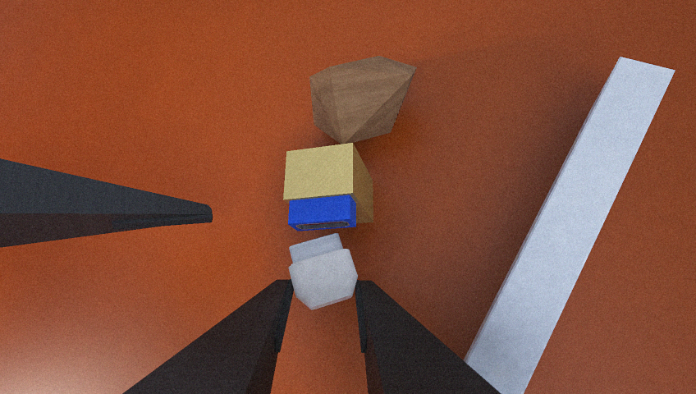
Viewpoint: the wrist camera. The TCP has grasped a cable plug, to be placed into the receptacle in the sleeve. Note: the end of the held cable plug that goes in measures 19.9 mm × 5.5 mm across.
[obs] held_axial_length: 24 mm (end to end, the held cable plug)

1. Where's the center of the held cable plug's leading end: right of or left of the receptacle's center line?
Left
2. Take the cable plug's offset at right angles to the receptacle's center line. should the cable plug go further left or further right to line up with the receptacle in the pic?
further right
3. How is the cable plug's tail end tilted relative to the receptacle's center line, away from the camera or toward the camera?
Toward
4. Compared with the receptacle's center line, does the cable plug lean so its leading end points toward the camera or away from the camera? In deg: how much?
4.6° away
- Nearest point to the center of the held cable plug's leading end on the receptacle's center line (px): (322, 239)
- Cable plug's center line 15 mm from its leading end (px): (324, 277)
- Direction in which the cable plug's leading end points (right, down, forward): [-0.30, -0.87, 0.39]
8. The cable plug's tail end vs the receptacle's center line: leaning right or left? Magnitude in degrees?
17.3° right
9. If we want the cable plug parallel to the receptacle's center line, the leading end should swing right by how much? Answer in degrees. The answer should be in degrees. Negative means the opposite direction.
17.3
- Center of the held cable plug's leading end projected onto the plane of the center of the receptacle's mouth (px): (314, 227)
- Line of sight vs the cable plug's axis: 71.8°
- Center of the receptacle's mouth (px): (322, 225)
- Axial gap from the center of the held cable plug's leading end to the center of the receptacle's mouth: 5.8 mm
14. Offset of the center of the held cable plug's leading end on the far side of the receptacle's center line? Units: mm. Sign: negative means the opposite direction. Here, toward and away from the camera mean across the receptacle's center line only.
2.5
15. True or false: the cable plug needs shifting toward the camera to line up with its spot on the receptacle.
True
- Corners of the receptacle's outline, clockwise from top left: (295, 225), (345, 221), (349, 225), (301, 229)
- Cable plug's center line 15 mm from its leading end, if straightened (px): (312, 280)
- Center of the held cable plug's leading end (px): (313, 241)
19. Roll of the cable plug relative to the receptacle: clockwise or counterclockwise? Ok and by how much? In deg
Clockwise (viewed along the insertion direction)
17.6° clockwise
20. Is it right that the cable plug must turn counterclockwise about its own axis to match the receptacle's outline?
Yes
